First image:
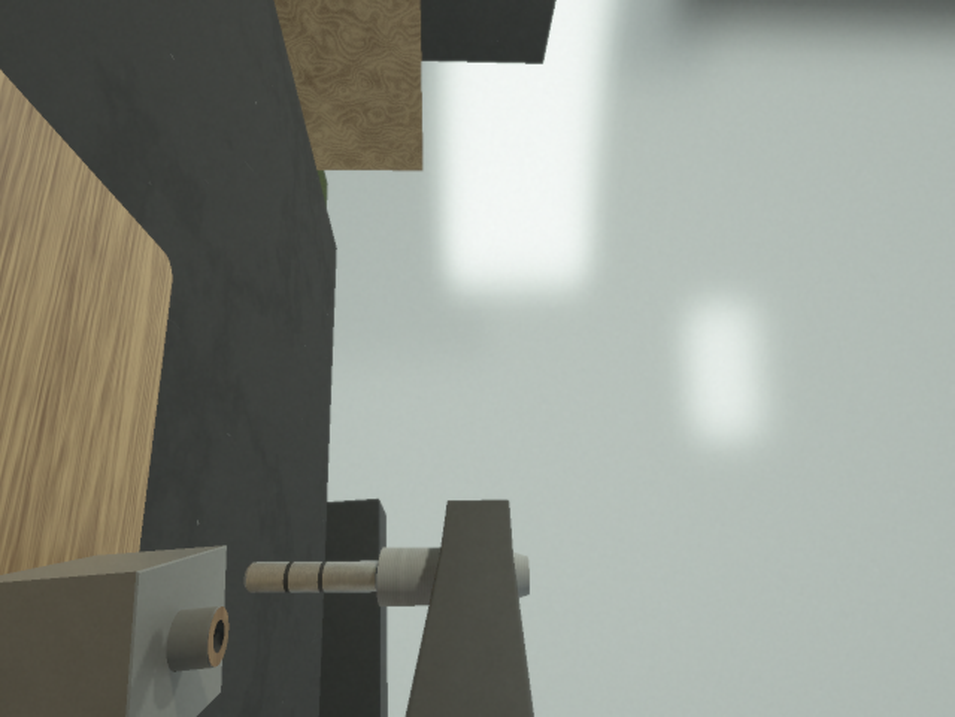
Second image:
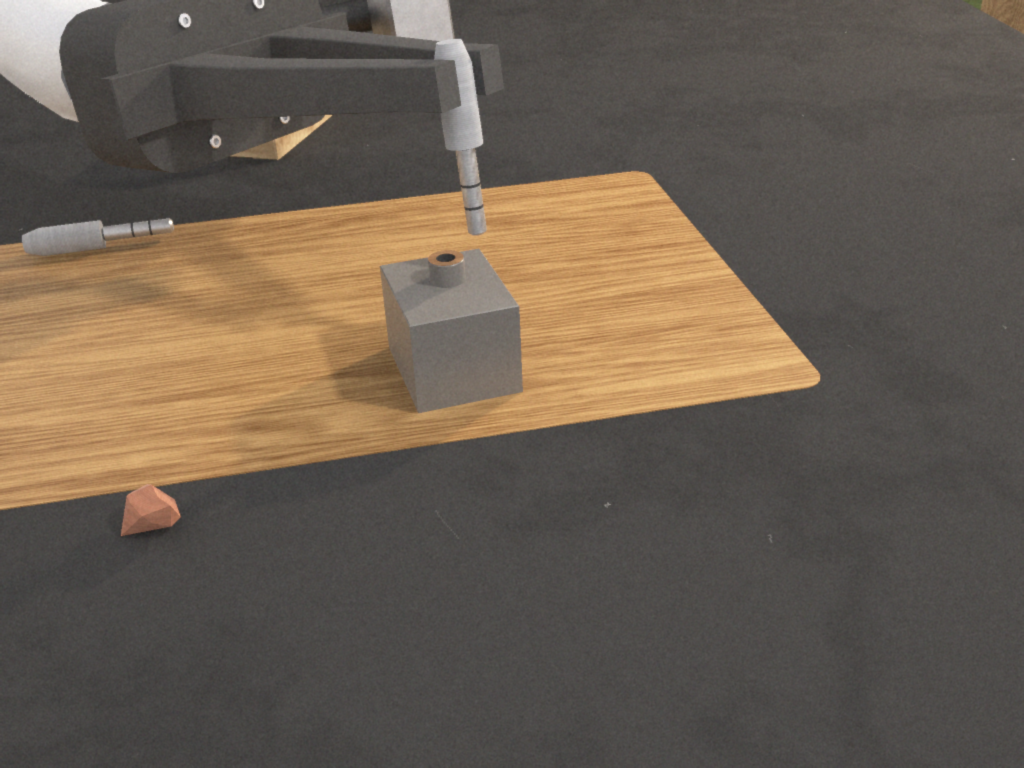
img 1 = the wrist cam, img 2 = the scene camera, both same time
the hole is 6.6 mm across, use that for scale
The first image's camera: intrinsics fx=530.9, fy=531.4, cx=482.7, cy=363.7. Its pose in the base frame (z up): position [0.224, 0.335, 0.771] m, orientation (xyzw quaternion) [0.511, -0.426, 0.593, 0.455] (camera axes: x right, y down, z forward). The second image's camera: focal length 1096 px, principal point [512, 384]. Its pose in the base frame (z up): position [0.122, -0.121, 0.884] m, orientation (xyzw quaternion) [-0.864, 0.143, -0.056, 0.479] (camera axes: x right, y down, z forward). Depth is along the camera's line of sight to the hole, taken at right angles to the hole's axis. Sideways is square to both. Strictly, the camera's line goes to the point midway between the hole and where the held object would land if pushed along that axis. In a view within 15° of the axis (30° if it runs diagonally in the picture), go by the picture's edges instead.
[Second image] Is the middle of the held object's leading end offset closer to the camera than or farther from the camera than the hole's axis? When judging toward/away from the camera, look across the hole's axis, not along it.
farther

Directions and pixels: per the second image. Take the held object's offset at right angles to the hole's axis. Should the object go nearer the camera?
Yes

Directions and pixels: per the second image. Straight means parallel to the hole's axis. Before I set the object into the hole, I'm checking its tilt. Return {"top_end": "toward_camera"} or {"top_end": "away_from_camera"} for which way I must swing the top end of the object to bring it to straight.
{"top_end": "toward_camera"}

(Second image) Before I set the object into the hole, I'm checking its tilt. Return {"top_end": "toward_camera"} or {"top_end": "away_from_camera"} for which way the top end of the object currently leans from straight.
{"top_end": "away_from_camera"}

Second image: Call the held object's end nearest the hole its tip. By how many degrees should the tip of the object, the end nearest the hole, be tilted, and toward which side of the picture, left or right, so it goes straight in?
4.7° to the left
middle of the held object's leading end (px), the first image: [248, 577]
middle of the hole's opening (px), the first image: [218, 636]
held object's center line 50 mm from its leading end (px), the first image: [472, 575]
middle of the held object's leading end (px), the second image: [477, 233]
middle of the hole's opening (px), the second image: [445, 257]
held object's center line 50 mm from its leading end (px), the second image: [455, 82]
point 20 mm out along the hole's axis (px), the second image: [441, 202]
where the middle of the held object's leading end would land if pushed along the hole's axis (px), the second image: [478, 250]
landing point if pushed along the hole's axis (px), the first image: [218, 579]

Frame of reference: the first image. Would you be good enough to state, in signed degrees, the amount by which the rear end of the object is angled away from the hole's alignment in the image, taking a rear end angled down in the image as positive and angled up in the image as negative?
+4.3°

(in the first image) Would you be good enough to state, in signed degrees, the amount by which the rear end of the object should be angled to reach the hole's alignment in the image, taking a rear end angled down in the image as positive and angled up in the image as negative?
-4.3°

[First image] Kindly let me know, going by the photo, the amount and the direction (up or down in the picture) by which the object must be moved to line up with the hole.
Down, 11.5 mm

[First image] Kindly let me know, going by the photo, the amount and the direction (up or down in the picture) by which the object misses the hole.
Up, 11.5 mm
